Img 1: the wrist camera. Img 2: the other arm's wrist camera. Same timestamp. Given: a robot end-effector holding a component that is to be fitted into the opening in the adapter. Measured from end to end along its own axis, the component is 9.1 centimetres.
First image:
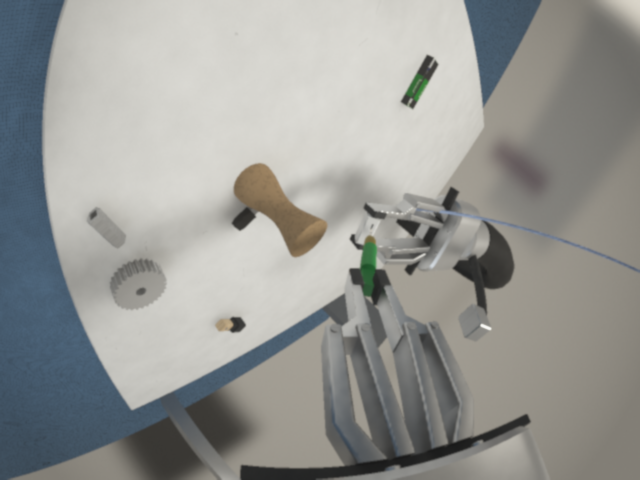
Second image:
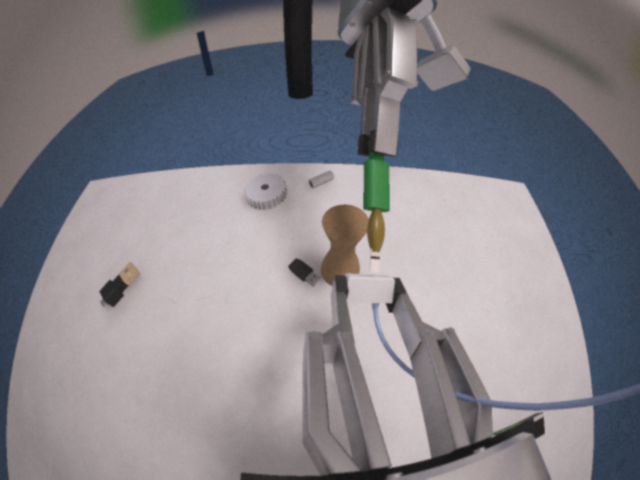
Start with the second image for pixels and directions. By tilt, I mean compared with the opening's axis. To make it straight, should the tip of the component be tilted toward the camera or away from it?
The tip should be tilted 8° away from the camera.

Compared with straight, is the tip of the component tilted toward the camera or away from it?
The tip is tilted 8° toward the camera.

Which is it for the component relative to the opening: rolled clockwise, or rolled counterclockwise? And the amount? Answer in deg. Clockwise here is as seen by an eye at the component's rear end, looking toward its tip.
Unclear from this view: probably between 8 deg clockwise and 28 deg counterclockwise. I'd look again from closer, or from another side.

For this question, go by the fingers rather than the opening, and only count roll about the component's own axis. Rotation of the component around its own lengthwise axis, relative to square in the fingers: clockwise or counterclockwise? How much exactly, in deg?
Hard to tell from this view: somewhere between 25 deg clockwise and 11 deg counterclockwise. I'd look again from closer, or from another side.
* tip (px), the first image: (370, 231)
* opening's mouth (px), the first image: (371, 227)
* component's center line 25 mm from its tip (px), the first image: (369, 243)
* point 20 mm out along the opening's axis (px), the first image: (373, 237)
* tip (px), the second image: (374, 272)
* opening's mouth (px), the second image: (378, 276)
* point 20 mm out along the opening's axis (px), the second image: (381, 245)
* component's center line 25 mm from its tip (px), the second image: (375, 233)
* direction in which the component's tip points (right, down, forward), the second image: [-0.06, 0.99, -0.12]
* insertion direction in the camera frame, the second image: [-0.08, 1.00, 0.03]
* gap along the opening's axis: 2 mm
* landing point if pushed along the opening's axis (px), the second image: (374, 276)
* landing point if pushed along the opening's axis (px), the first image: (370, 230)

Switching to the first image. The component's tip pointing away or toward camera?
away

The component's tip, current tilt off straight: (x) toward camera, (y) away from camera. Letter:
y
